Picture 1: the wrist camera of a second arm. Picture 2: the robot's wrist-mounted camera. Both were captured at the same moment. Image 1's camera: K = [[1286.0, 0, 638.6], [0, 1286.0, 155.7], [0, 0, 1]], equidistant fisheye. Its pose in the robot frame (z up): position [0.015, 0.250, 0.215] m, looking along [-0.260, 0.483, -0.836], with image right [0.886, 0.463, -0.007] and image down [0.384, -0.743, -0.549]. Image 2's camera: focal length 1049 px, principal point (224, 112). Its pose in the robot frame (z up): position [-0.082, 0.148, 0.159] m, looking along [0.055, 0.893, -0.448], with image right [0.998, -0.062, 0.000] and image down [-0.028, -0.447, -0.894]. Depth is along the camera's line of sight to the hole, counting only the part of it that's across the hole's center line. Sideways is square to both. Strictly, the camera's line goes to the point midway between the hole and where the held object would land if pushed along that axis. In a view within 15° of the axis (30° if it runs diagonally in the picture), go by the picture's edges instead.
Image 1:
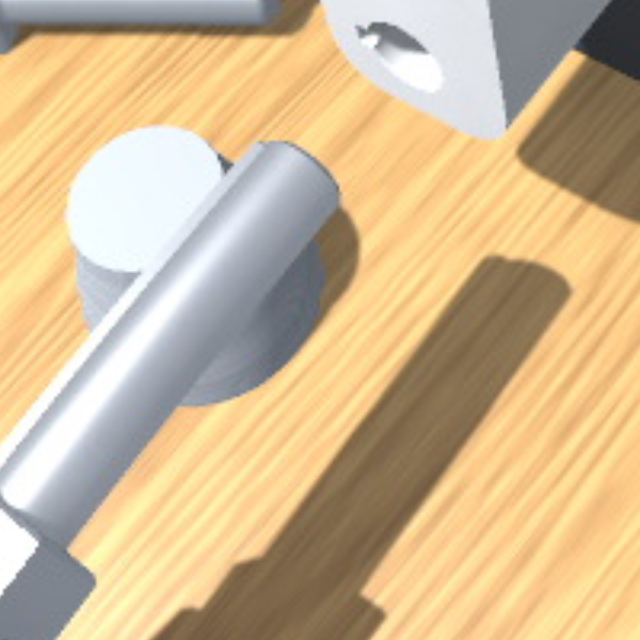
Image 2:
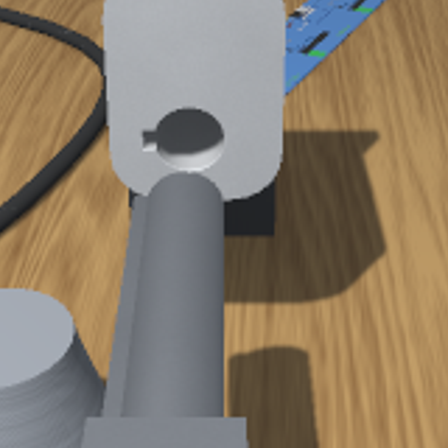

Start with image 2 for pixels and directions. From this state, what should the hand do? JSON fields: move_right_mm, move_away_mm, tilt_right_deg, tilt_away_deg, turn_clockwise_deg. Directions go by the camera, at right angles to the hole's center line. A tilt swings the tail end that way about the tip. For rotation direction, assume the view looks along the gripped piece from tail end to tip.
{"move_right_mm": 0.0, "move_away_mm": 0.0, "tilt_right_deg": 0, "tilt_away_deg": 0, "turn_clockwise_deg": 0}
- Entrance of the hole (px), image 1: (404, 56)
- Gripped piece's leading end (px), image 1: (307, 169)
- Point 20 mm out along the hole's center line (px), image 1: (327, 145)
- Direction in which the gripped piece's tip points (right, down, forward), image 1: [0.52, -0.72, 0.47]
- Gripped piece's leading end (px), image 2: (185, 202)
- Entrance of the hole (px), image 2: (189, 140)
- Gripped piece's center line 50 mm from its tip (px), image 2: (174, 380)
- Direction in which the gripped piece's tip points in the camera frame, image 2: [0.00, -0.45, 0.89]
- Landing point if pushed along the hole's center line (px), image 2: (189, 140)
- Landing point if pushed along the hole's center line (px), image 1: (404, 56)
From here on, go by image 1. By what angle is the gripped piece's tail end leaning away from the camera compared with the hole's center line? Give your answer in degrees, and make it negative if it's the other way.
0
